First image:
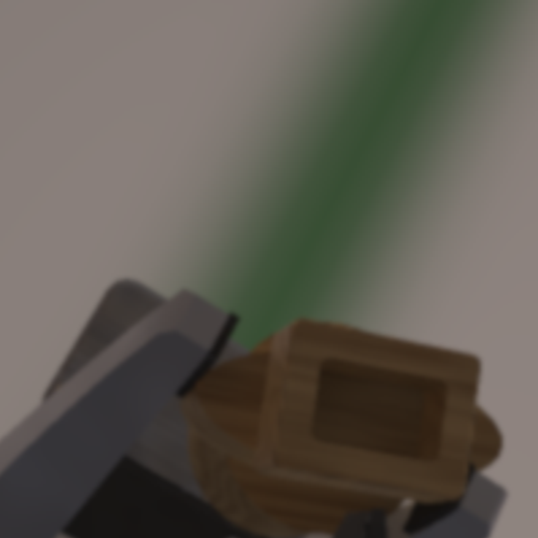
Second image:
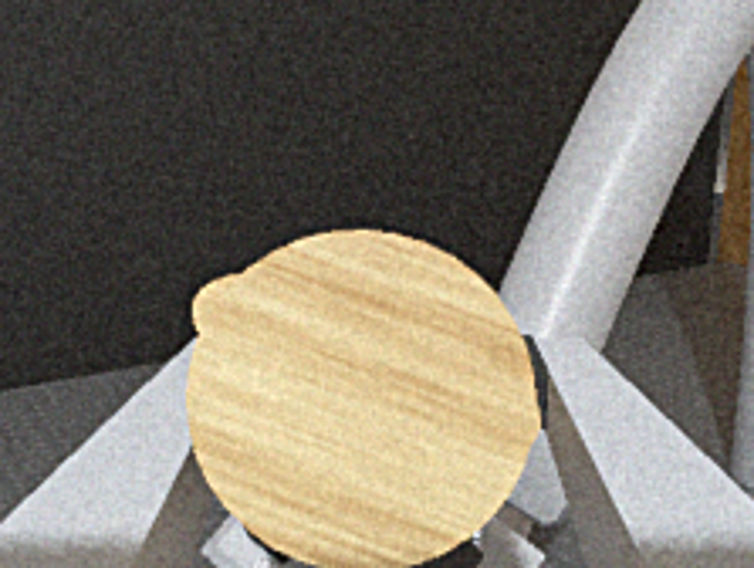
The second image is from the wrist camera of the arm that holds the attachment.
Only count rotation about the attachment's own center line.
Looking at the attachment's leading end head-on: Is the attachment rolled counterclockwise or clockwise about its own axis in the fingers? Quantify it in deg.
Counterclockwise, 21.2 degrees
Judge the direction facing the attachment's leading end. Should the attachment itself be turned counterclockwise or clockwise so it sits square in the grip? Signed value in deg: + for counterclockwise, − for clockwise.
-21.2
